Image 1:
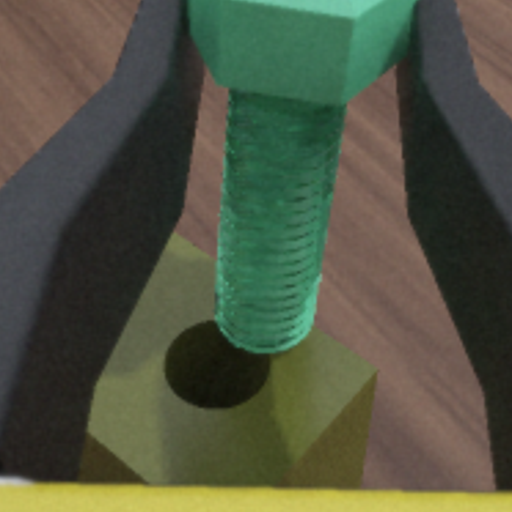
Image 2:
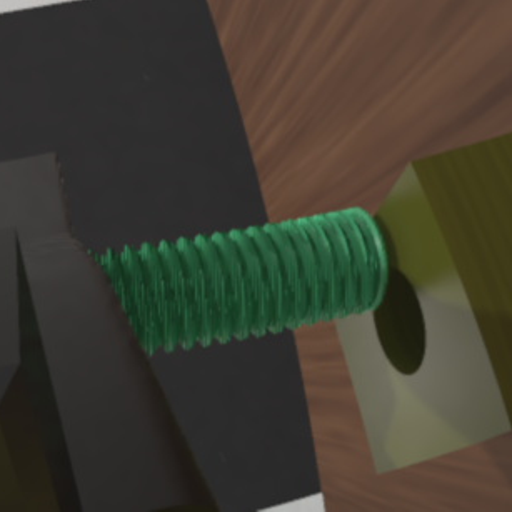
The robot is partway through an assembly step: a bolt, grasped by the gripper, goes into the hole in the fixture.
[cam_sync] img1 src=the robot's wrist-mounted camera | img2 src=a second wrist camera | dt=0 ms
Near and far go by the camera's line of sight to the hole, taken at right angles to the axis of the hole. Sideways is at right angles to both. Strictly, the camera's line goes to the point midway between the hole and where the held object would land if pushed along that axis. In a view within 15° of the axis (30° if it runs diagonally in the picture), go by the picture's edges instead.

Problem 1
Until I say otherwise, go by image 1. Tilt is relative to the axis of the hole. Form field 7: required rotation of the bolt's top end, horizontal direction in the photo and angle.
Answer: Left, 3°

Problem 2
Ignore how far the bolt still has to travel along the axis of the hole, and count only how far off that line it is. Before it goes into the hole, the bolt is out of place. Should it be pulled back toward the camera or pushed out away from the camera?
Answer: Pulled back

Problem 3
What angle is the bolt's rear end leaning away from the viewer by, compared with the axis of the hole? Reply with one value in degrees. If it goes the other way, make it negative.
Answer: 0
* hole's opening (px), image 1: (217, 362)
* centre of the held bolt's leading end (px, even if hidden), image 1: (263, 314)
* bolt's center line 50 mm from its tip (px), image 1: (291, 67)
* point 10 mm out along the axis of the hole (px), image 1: (216, 322)
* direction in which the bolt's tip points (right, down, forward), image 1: [-0.10, 0.78, 0.62]
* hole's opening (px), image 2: (397, 321)
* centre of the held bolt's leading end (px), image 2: (364, 258)
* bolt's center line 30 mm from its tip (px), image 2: (166, 296)
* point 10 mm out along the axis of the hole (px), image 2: (335, 340)
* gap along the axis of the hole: 1.9 mm
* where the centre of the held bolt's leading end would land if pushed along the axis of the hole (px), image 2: (375, 255)
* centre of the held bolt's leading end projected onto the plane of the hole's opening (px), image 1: (263, 322)
